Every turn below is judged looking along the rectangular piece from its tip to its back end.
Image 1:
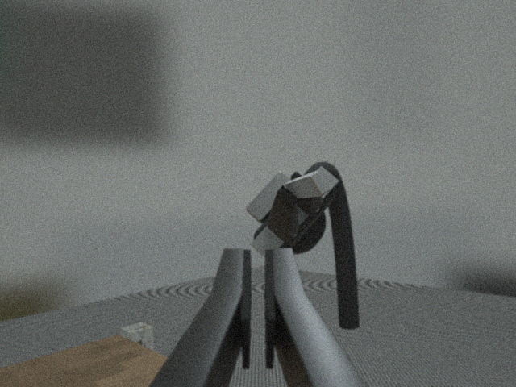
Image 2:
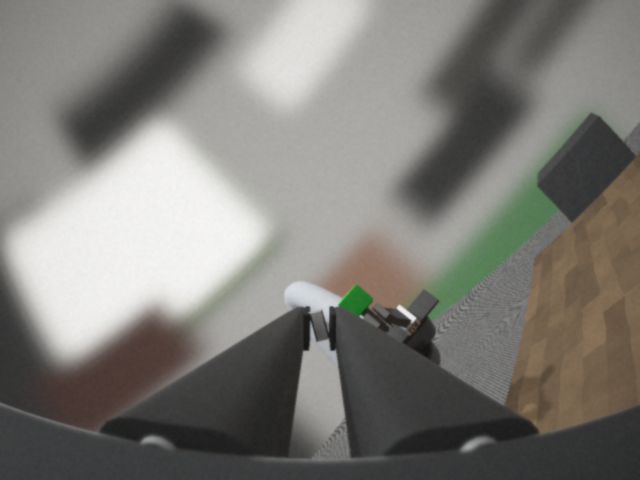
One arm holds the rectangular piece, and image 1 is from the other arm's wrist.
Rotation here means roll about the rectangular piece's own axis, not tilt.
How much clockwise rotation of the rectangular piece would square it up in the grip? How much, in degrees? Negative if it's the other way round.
-15

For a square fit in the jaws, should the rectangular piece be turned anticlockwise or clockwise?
Anticlockwise

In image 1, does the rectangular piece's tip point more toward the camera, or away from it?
Toward
